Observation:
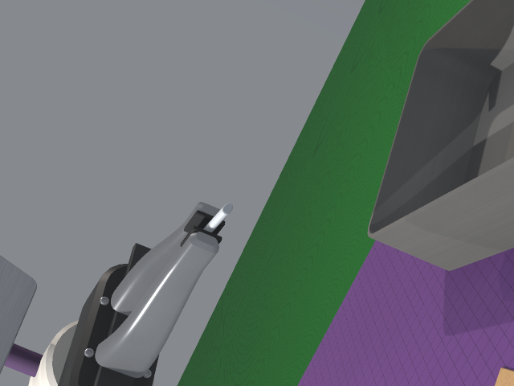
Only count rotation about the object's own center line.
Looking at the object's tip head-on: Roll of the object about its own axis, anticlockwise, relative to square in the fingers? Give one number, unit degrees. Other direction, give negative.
-24
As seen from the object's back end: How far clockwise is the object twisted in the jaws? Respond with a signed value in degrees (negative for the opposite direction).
-24
